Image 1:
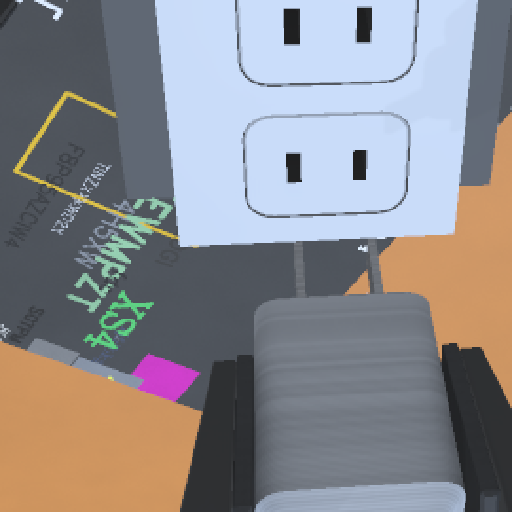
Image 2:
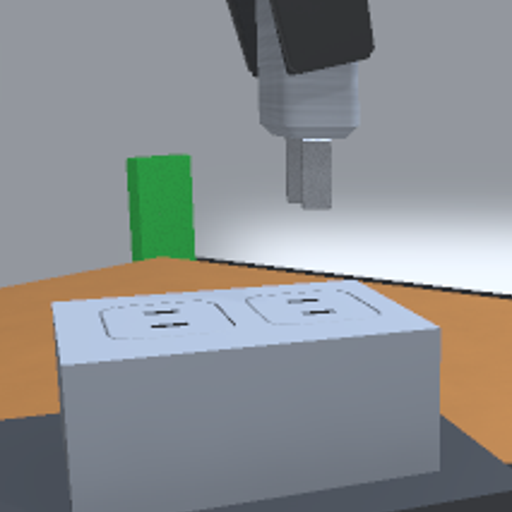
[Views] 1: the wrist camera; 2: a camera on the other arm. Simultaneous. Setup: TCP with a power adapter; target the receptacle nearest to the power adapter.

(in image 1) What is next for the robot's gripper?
It's lined up and straight, so slide it straight in.
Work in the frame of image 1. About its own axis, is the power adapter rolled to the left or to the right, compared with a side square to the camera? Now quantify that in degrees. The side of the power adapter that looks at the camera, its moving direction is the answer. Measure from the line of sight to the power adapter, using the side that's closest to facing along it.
4° right
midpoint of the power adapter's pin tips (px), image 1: [334, 251]
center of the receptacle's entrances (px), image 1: [326, 166]
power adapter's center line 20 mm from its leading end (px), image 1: [343, 341]
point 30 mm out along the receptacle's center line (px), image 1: [337, 280]
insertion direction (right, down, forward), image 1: [-0.09, -0.56, 0.83]
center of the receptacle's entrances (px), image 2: [310, 306]
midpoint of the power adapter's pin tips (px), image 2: [308, 206]
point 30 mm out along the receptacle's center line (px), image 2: [308, 174]
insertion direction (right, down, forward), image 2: [-0.01, 0.98, 0.20]
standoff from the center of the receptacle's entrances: 23.0 mm
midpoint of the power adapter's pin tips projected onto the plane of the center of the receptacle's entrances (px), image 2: [310, 306]
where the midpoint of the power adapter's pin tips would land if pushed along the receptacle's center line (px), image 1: [326, 166]
